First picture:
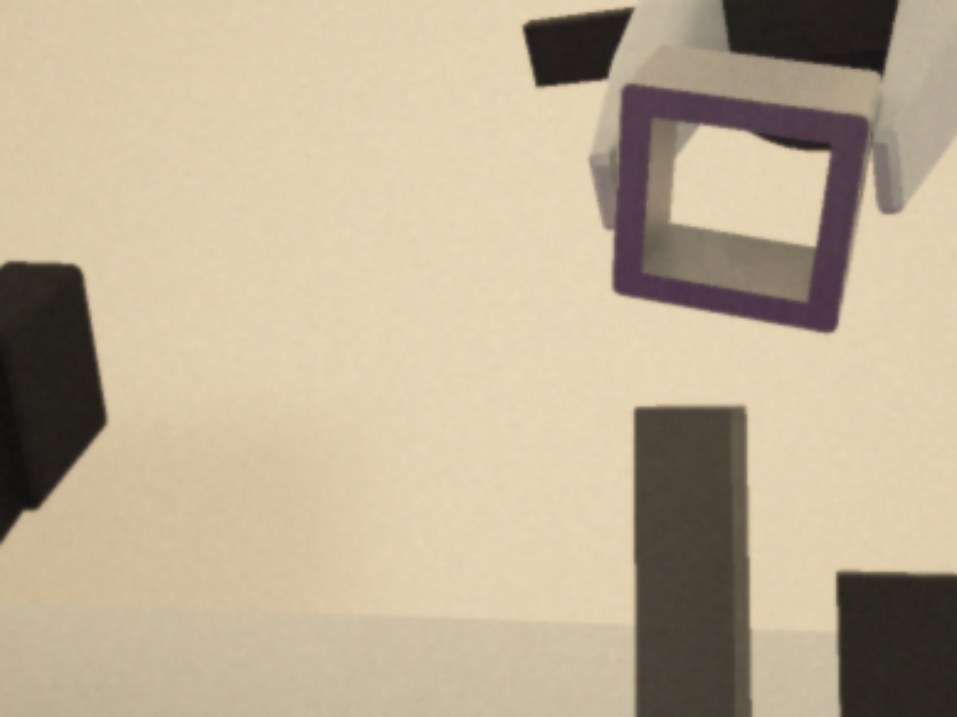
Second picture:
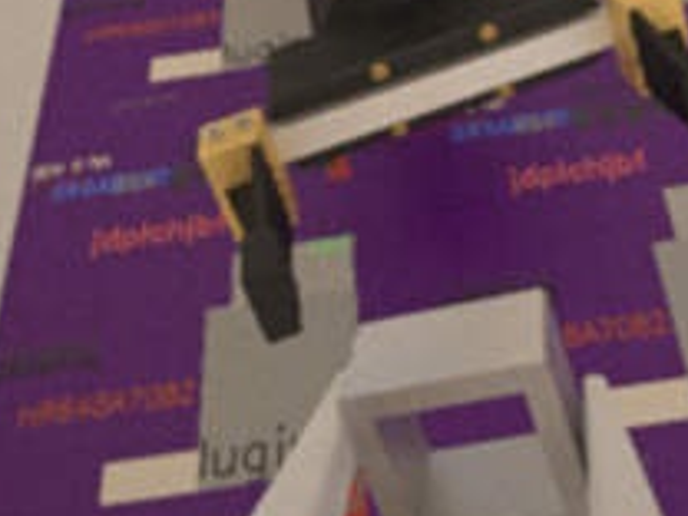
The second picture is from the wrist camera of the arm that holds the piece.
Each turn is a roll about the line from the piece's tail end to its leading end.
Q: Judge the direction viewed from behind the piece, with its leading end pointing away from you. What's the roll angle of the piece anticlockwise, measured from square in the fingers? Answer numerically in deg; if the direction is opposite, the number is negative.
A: 14
